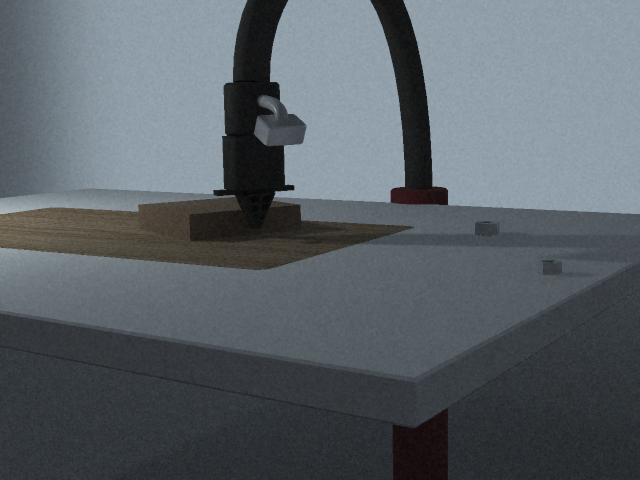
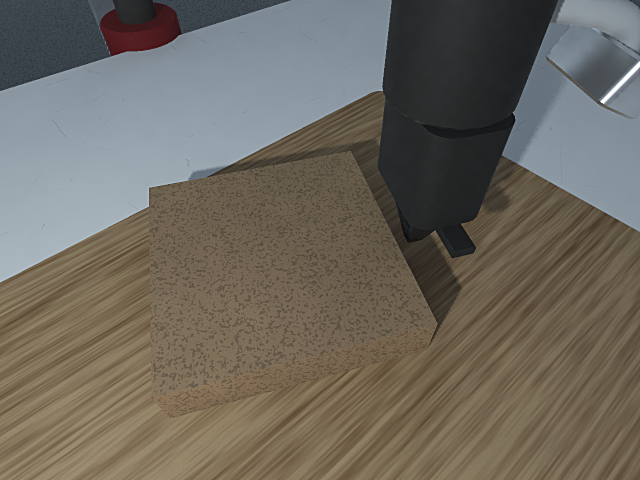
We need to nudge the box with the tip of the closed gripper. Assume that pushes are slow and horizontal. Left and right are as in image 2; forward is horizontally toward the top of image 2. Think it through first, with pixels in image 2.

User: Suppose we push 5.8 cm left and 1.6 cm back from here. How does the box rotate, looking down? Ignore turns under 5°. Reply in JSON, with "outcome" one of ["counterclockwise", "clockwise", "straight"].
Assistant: Center of mass: (275, 261)
Path: (412, 237) to (328, 256)
Looking along the push, its line passes 0.1 cm left of the center of mass.
That leaves almost no lever to turn it.
Answer: {"outcome": "straight"}
